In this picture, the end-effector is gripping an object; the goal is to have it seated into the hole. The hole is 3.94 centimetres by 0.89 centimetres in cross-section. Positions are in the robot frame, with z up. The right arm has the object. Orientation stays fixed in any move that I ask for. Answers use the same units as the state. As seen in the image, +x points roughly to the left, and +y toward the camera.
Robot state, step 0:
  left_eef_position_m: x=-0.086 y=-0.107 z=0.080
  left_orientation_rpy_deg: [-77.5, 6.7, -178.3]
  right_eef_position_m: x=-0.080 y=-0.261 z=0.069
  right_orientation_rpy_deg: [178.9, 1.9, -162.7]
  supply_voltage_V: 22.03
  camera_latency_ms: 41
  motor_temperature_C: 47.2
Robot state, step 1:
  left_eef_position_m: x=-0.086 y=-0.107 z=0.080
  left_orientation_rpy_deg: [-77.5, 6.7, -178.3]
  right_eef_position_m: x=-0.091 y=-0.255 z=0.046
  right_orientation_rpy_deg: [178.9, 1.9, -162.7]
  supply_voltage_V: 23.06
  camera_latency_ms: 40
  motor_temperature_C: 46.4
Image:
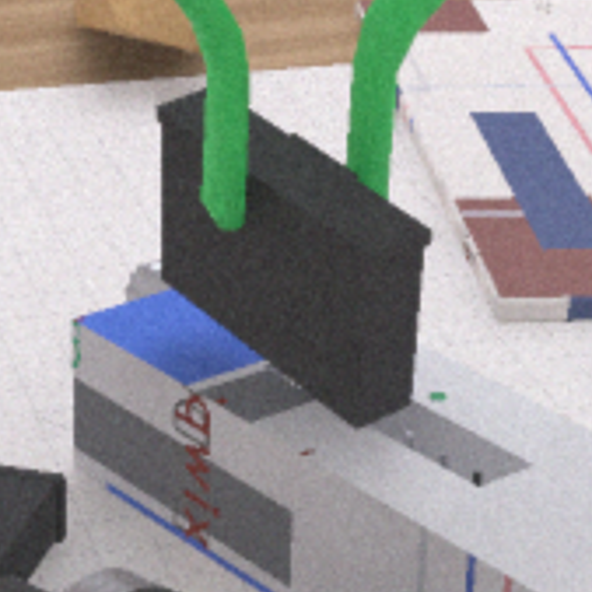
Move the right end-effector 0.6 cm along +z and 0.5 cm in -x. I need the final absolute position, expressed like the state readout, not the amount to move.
x=-0.096 y=-0.255 z=0.052
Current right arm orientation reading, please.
[178.9, 1.9, -162.7]
